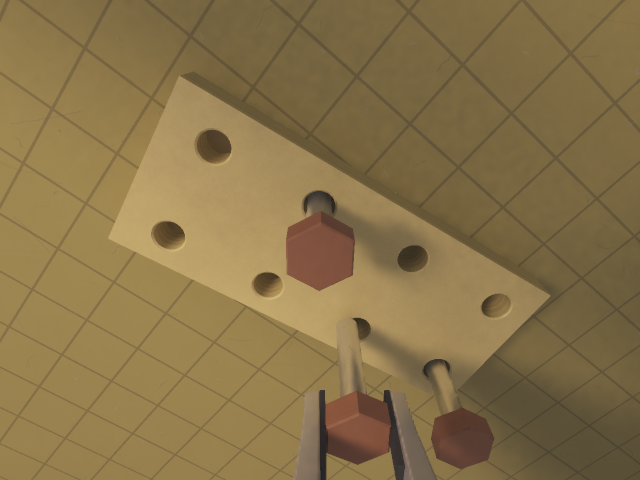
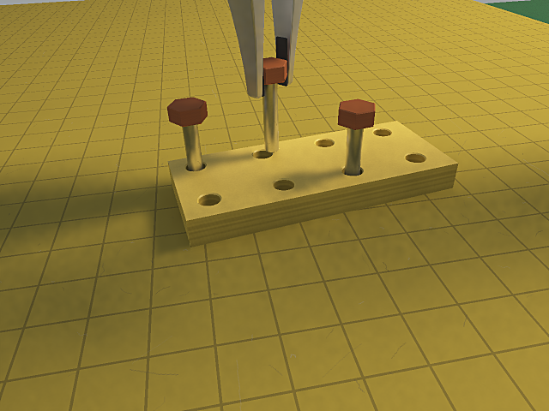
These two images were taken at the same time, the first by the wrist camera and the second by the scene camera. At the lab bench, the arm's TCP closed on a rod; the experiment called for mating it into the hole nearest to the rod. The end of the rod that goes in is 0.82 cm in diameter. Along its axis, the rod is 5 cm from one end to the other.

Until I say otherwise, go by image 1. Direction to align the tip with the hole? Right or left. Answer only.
Right
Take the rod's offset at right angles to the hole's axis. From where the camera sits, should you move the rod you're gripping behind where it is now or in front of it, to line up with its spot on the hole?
Behind
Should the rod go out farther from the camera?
Yes
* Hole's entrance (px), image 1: (356, 330)
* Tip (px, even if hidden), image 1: (346, 325)
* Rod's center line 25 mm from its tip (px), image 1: (351, 373)
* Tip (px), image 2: (271, 150)
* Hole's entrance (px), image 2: (262, 153)
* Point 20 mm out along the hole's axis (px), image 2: (260, 121)
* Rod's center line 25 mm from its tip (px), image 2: (270, 109)
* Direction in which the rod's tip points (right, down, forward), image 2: [0.03, 0.83, 0.56]
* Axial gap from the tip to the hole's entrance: 2 mm
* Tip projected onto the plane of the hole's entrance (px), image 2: (271, 152)
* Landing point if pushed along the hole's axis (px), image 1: (346, 322)
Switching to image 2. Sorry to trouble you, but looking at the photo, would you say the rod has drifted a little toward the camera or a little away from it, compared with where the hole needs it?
away
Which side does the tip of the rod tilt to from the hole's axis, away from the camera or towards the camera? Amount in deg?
0°
